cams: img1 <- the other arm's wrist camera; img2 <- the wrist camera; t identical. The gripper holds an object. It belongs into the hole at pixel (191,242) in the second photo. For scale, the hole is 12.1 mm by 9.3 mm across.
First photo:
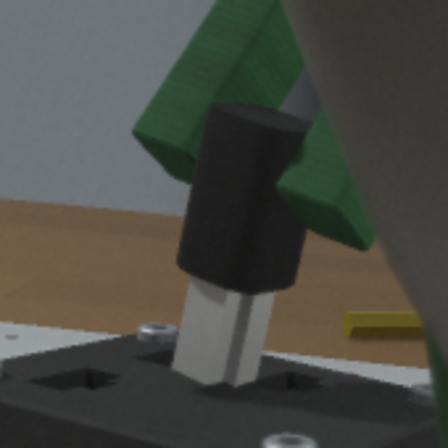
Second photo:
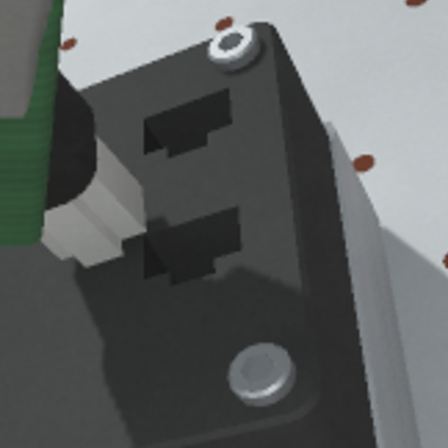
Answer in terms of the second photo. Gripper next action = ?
Swing the object's upper end 5 deg to the right and 9 deg further from the camera, pivoting on its leading end. Shift the object 7 mm to the right and 9 mm nearer to the camera. Then slide it straight in.
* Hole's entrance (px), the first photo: [284, 381]
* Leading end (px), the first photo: [215, 371]
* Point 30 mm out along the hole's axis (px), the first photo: [300, 187]
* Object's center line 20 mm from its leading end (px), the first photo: [242, 243]
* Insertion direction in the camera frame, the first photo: [-0.11, 0.98, 0.17]
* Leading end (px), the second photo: [102, 224]
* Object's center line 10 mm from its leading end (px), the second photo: [62, 184]
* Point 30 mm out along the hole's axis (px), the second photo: [73, 63]
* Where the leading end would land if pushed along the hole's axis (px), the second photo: [110, 236]
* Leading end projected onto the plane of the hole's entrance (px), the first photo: [214, 386]
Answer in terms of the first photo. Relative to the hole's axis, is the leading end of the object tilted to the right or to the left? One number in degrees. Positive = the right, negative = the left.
-8
